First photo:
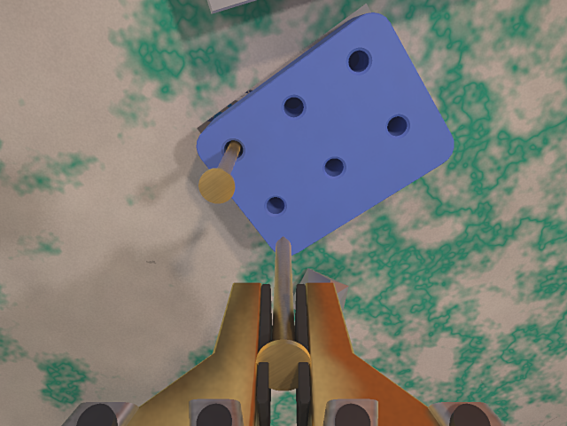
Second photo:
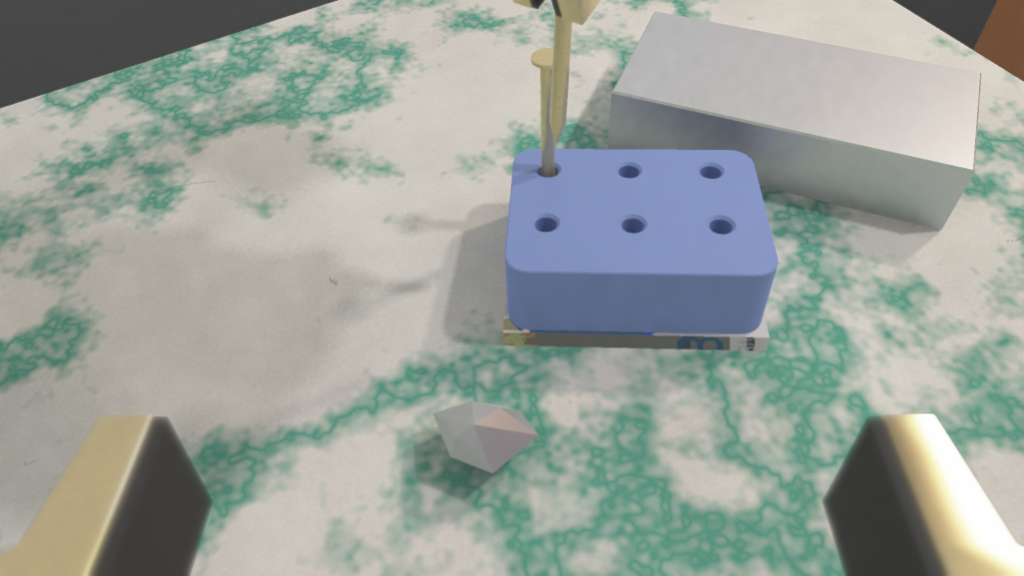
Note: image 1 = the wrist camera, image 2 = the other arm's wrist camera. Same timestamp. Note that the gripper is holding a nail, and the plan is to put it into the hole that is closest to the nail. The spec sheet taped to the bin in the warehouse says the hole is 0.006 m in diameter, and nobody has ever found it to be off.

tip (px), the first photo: (283, 237)
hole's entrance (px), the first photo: (275, 206)
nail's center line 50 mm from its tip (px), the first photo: (283, 354)
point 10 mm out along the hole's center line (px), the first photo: (274, 218)
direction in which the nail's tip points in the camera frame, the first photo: [0.00, -0.31, 0.95]
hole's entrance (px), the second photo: (545, 222)
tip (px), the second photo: (556, 142)
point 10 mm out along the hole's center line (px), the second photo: (545, 192)
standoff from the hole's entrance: 26 mm
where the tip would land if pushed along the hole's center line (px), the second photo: (556, 223)
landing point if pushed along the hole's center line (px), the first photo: (283, 203)
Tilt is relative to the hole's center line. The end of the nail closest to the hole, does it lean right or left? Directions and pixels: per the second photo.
It leans left.
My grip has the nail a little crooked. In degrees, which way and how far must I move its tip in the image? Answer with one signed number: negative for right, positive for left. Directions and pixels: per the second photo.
-2°
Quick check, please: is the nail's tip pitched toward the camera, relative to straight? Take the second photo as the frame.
Yes
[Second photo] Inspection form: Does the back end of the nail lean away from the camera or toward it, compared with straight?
The back end leans 3° away from the camera.
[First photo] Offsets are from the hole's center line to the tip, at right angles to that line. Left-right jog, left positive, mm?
2 mm
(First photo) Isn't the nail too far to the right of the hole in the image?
Yes
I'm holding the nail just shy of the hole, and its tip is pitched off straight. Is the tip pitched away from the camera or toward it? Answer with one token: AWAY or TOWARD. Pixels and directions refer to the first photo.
AWAY
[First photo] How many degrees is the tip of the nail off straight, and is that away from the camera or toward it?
4°, away from the camera
